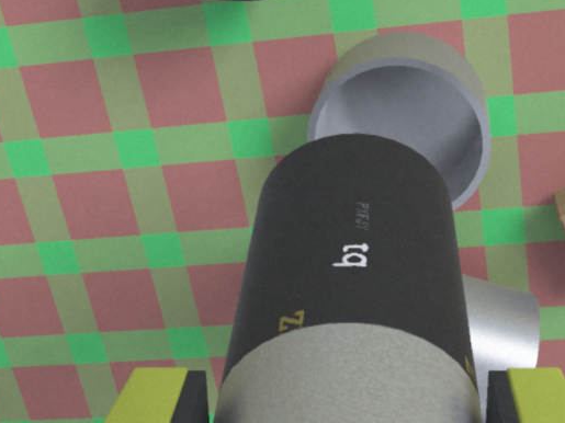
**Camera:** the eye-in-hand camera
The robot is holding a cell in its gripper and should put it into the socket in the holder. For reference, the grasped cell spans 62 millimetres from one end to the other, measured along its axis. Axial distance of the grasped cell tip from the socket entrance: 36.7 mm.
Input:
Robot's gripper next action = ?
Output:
Swing the cell's back end 7° to the left and 7° toward the viewer, pivoting on its tip. Shift the cell 6 mm to the right and 3 mm away from the viewer. Then slide it straight in.
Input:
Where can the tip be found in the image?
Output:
(355, 214)
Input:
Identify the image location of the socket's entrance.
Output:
(398, 144)
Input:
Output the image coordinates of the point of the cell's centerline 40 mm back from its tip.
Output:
(349, 409)
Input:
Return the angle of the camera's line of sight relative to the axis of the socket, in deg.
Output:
25°
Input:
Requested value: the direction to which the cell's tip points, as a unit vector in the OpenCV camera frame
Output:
[0.00, -0.49, 0.87]
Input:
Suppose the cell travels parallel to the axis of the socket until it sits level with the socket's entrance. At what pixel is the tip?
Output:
(374, 128)
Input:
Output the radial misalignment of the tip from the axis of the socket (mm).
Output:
6 mm
